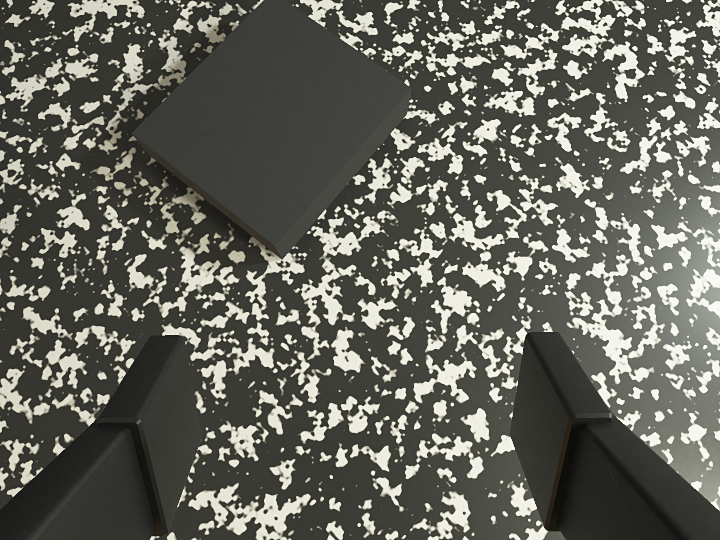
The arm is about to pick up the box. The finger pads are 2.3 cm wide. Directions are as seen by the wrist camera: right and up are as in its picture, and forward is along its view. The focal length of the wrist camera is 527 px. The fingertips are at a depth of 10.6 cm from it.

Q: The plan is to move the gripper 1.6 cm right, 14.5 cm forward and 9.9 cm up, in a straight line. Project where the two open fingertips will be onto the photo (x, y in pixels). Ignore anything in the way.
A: [323, 111] and [460, 111]

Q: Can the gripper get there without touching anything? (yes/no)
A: no
